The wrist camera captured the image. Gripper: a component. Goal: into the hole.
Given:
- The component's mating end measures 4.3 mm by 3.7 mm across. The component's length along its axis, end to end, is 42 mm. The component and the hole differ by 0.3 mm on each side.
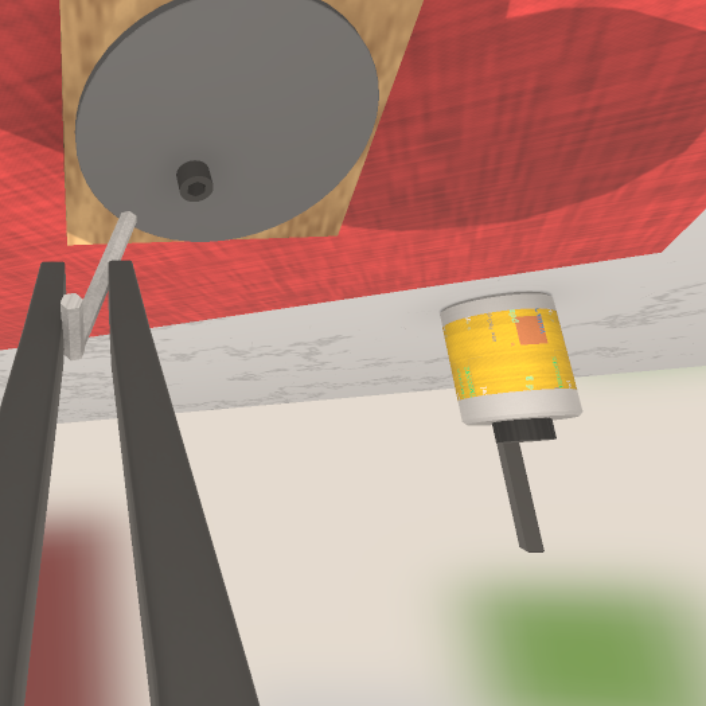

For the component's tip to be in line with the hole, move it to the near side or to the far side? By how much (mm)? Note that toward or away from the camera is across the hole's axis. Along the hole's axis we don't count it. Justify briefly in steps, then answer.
Tip at [129, 216], hole at [196, 189]
Gap along the axis ≈ 9.3 mm
Pushed straight in, it lands at [125, 191]
Its miss has a component of 11.4 px to the near side
Scale that way ≈ 3.04 px/mm
Offset = 11.4 / 3.04 = 3.8 mm
Answer: far side, 3.8 mm

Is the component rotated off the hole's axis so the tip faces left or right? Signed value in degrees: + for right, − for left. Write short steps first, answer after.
Tip at [129, 216]
30 mm back along its center line: [89, 310]
If it were straight, that would be at [142, 315]
The difference has a component of 50.8 px left
At about 4.77 px/mm, that's 50.8 / 4.77 = 10.6 mm
Its back end leans asin(10.6 / 30) = 21° that way, so its tip points right
Answer: 21

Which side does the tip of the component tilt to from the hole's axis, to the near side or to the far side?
far side

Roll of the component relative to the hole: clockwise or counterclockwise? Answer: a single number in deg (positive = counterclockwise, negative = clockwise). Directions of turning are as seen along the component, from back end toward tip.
1
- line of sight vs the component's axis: 45°
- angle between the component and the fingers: 24°
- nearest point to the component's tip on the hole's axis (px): [202, 214]
